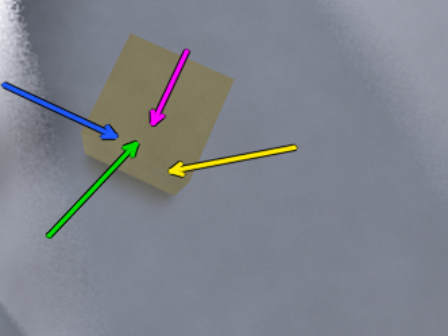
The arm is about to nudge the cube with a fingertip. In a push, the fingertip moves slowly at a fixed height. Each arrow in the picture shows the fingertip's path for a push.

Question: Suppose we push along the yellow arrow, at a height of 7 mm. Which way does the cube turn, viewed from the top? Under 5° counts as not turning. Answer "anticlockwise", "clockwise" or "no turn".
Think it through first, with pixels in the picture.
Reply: The push goes from [294, 147] to [171, 171].
In the picture, it goes mostly left.
The center of mass is at [153, 119]. Projected to the push's height, it's at [150, 127].
The push's line passes below the center of mass.
Pushing left, below the center of mass, turns it clockwise.
Answer: clockwise
